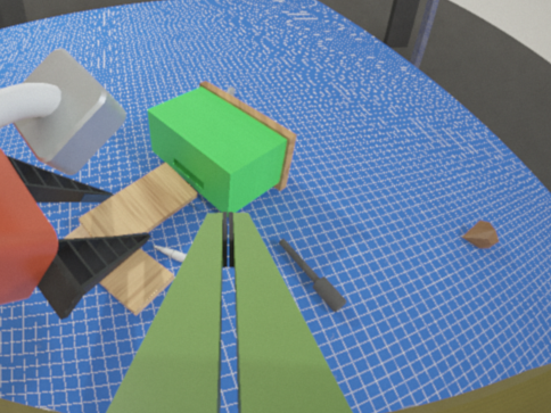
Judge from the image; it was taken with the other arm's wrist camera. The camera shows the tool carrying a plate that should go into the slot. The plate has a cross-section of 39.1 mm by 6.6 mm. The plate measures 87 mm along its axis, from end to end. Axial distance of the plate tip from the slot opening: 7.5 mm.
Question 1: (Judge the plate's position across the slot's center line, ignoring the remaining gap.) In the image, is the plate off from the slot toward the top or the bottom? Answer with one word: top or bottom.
bottom

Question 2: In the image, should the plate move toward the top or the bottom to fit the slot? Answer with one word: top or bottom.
top

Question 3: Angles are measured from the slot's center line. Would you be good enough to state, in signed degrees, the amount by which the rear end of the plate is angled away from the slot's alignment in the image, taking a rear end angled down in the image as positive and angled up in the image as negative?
+4°

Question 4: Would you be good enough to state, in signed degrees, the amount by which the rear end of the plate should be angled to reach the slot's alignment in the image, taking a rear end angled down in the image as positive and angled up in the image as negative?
-4°

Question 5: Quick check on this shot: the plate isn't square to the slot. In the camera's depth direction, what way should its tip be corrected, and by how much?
Toward the camera, 4°

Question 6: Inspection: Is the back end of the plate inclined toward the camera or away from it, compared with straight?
The back end is inclined 4° toward the camera.

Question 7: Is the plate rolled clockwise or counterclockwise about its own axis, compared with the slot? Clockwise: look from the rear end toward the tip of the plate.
Clockwise

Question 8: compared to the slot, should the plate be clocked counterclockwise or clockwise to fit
counterclockwise
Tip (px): (180, 179)
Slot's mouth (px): (187, 173)
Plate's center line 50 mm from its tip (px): (133, 212)
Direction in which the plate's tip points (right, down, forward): [0.68, -0.49, 0.54]
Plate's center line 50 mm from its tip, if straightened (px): (129, 208)
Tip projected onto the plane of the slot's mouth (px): (188, 175)
